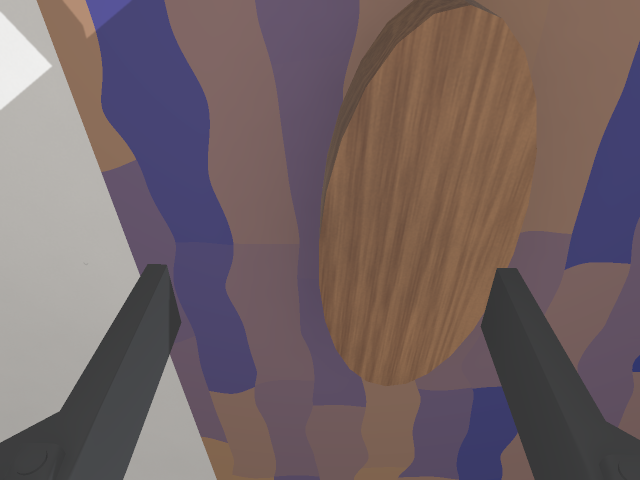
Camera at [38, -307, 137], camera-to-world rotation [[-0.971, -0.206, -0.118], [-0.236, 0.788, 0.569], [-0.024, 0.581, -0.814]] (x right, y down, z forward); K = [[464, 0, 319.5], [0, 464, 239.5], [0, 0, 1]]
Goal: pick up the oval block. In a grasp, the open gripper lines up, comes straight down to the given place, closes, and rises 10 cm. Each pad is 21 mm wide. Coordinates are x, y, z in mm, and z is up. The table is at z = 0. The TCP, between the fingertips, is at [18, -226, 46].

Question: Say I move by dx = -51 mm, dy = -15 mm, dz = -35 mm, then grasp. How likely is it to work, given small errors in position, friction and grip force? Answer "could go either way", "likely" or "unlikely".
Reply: unlikely
